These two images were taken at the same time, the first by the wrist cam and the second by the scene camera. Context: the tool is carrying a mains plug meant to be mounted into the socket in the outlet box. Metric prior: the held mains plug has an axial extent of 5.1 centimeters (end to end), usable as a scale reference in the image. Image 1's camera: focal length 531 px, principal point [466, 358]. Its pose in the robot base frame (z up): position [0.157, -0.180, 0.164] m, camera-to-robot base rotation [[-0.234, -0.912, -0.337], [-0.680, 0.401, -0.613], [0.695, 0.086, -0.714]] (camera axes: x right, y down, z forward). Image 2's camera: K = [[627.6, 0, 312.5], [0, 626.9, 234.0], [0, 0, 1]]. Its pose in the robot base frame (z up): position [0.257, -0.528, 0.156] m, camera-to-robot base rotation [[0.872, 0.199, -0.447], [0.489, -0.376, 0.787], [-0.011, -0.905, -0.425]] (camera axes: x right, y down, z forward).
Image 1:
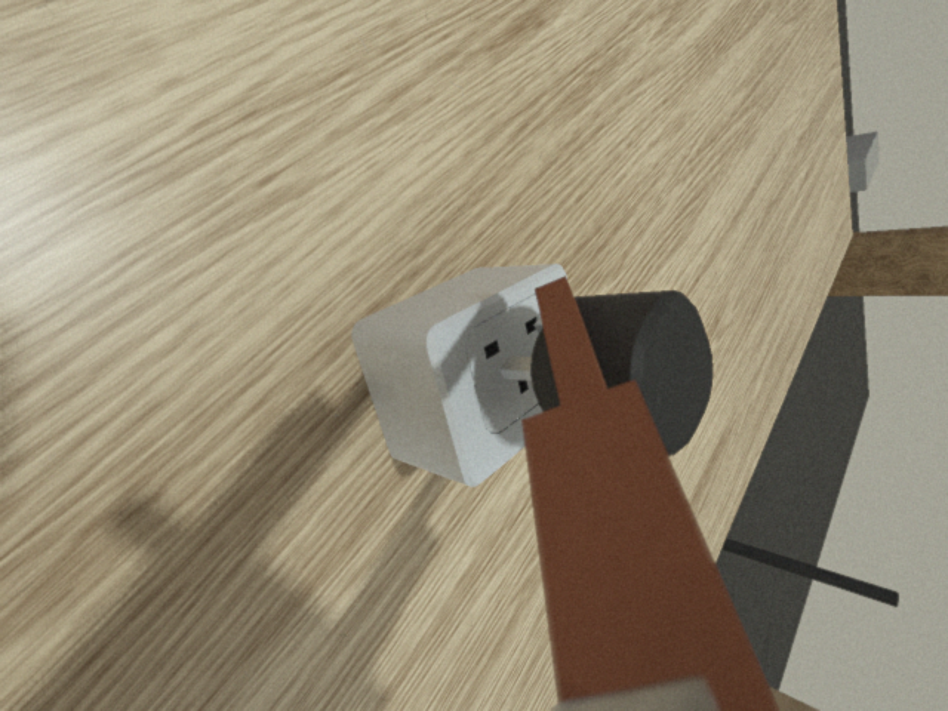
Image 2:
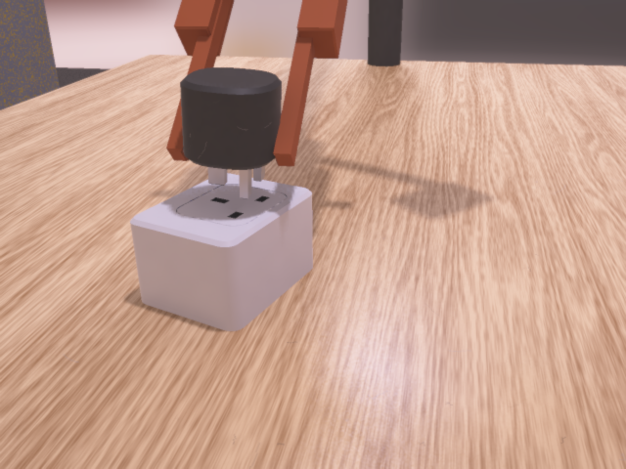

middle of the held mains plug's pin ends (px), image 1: [535, 366]
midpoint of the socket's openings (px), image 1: [518, 362]
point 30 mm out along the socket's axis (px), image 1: [591, 370]
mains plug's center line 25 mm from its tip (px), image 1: [598, 369]
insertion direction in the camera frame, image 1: [-0.69, -0.09, 0.71]
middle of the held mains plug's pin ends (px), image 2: [233, 185]
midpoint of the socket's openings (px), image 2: [232, 203]
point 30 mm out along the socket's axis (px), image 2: [228, 142]
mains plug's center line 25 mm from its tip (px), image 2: [232, 134]
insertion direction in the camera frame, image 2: [0.01, 0.91, 0.43]
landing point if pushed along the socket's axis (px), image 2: [234, 202]
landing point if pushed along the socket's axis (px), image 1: [515, 363]

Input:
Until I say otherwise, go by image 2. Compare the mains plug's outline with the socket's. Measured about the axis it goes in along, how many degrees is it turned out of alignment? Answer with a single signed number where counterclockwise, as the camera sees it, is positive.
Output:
+18 degrees

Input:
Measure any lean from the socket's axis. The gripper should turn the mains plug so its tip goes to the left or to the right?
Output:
So the tip goes to the right.

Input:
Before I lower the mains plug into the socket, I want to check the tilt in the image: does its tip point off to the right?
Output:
No

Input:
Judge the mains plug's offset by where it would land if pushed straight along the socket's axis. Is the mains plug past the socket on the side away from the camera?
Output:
Yes

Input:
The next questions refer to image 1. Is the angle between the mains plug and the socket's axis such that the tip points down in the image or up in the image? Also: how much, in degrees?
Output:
3° down

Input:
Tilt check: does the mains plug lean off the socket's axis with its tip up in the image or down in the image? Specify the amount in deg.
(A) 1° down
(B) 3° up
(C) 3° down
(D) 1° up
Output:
C
